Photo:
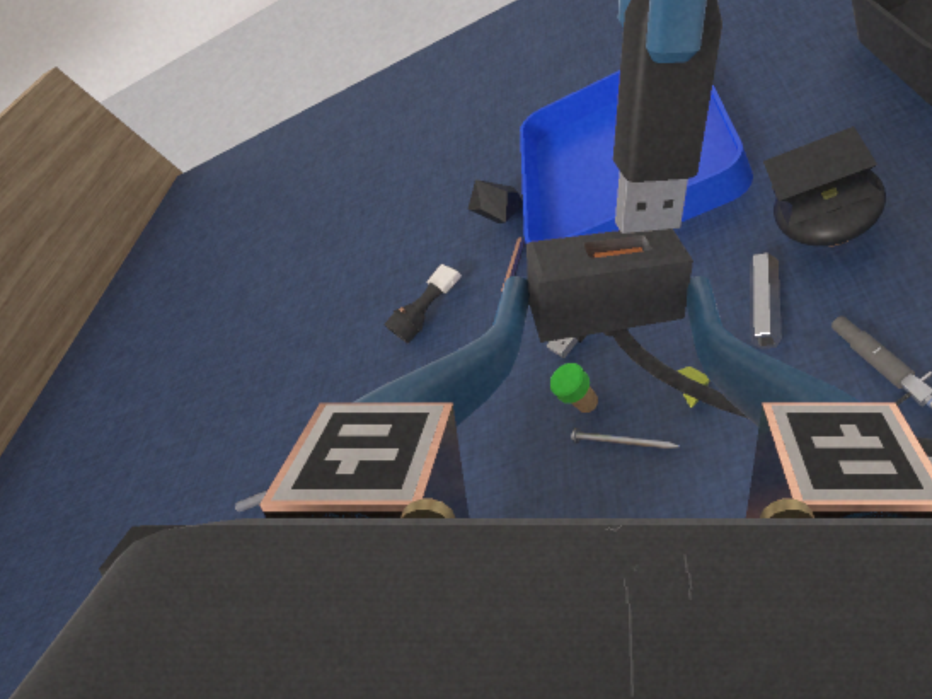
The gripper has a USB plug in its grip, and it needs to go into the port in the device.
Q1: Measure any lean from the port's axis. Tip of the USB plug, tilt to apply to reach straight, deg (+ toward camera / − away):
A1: -3°
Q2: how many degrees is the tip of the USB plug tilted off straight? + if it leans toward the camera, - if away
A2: +3°
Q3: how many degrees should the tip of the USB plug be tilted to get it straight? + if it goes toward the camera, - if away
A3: -3°
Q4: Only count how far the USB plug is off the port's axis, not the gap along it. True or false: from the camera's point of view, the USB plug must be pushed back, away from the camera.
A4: False
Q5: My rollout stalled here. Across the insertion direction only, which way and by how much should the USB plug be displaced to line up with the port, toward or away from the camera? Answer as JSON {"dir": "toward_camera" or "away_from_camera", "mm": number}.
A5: {"dir": "toward_camera", "mm": 2}
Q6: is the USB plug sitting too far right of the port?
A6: yes
